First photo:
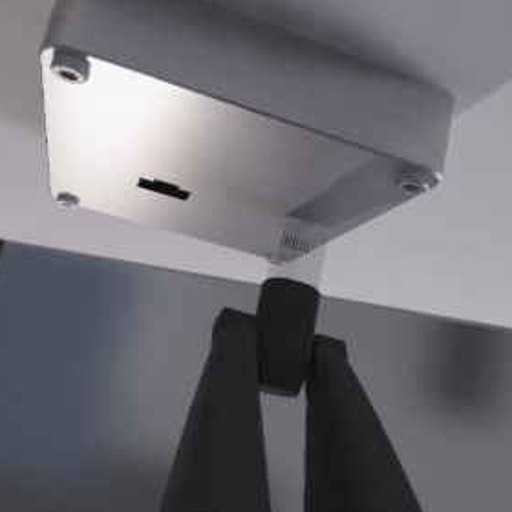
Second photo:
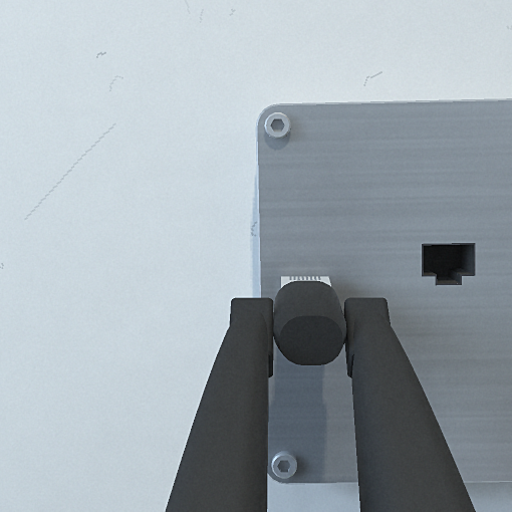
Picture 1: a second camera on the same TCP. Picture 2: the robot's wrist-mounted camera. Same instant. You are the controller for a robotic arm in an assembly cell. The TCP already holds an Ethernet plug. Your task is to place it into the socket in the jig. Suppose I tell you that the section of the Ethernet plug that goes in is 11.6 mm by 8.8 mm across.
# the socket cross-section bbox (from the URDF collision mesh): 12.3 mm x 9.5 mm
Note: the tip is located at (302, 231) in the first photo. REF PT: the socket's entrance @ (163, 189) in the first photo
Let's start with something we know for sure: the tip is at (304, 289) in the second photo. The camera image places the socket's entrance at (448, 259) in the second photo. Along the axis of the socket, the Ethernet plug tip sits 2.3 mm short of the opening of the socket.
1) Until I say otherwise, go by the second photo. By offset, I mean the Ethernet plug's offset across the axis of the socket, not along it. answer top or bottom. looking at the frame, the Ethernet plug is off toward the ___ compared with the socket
bottom
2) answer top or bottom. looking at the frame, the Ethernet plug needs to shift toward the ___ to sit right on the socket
top
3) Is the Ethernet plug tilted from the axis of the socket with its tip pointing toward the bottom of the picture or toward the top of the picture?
up
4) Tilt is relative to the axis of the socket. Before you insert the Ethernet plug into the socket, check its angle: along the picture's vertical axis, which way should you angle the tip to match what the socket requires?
Down
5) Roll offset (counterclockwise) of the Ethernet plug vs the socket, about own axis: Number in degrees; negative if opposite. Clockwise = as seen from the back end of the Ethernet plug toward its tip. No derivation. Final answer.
-1
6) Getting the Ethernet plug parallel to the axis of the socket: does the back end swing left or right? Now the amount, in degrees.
1° left
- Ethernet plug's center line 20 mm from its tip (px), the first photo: (288, 306)
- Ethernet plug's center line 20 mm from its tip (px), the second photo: (307, 311)
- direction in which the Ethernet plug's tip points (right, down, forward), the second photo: [0.00, -0.18, 0.98]
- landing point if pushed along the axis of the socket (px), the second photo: (304, 288)
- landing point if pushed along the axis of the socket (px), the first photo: (303, 222)
